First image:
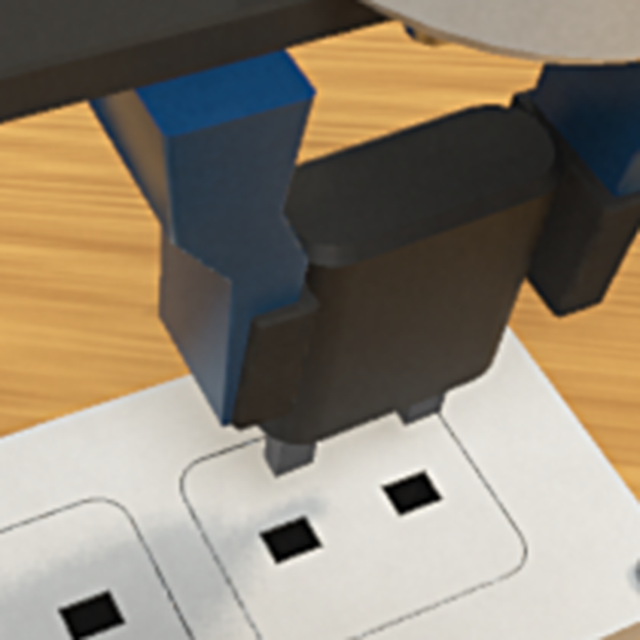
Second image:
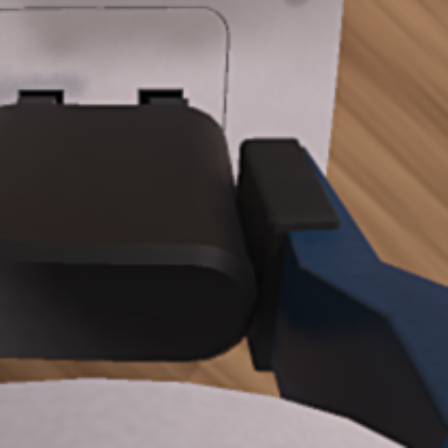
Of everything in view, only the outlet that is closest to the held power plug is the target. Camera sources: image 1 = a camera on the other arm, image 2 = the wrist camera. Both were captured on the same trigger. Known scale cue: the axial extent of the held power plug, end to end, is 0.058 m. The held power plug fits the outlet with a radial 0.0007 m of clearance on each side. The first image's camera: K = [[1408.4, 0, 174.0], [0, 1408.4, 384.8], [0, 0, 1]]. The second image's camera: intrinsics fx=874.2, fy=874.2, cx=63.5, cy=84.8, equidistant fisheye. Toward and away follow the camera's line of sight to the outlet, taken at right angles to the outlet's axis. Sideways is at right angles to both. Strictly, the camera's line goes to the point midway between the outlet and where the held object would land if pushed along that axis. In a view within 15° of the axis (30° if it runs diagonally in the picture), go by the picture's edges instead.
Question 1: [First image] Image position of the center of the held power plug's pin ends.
(352, 436)
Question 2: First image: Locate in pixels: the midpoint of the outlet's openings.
(352, 516)
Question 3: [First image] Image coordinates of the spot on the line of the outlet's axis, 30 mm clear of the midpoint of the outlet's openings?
(391, 407)
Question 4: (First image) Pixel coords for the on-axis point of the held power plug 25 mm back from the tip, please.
(376, 337)
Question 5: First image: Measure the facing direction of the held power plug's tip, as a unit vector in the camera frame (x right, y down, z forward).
[-0.03, 0.56, 0.83]
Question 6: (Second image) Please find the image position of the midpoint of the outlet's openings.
(101, 104)
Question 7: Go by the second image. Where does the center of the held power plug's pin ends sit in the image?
(103, 107)
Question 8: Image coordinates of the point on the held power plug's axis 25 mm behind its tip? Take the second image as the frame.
(96, 175)
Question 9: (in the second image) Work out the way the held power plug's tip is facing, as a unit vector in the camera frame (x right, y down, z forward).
[0.08, -0.36, 0.93]
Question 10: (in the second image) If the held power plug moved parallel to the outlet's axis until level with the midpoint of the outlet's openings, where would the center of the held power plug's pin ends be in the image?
(101, 76)
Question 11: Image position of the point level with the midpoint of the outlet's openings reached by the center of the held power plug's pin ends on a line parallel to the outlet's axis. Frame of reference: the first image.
(335, 487)
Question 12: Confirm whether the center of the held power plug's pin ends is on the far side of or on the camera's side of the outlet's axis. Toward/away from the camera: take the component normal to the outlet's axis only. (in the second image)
camera's side
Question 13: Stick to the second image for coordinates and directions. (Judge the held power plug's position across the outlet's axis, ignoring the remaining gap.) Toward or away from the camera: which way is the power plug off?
Toward the camera
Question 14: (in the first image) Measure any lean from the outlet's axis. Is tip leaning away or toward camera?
away
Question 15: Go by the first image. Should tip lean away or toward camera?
toward
